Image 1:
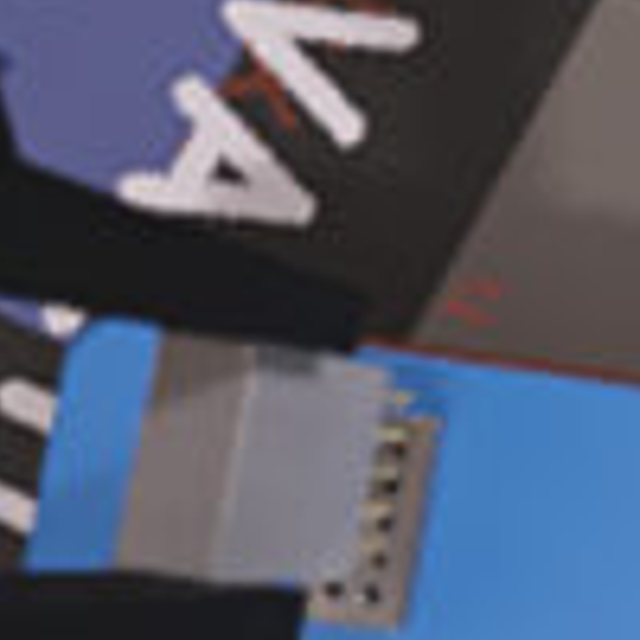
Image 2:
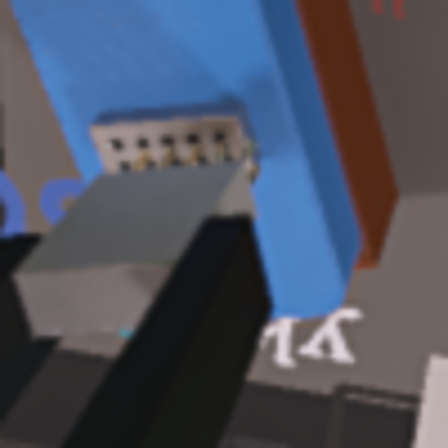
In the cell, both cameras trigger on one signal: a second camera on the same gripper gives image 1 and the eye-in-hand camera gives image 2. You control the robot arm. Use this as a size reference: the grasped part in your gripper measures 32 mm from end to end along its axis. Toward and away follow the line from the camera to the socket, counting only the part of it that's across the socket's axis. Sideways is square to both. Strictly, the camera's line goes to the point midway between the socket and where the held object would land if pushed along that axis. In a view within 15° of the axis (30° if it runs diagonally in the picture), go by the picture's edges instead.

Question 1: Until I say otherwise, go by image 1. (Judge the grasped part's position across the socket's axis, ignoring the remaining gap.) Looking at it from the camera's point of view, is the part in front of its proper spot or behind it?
front

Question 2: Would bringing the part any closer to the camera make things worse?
Yes

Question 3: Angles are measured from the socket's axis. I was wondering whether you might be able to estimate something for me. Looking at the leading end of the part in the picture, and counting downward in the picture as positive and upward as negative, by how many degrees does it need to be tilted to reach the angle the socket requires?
-5°

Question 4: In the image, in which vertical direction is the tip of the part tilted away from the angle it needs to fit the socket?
Down

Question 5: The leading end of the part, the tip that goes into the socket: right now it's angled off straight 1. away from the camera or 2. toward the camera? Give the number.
2
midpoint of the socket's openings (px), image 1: [364, 519]
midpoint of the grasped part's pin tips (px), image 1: [372, 469]
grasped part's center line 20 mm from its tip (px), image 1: [262, 461]
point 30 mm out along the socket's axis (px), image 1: [249, 540]
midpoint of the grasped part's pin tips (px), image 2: [202, 161]
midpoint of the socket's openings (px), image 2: [171, 152]
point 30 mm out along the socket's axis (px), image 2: [78, 314]
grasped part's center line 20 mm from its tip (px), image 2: [145, 242]
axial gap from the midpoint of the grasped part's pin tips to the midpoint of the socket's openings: 1.9 mm
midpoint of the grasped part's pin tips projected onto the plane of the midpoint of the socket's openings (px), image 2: [206, 152]
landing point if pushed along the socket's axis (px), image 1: [378, 469]

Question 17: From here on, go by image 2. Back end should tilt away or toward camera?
away

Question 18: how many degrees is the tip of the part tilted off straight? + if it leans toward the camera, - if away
-9°

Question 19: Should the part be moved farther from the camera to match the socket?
Yes

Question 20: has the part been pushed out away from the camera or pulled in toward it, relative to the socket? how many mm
pulled in toward the camera, 2.7 mm
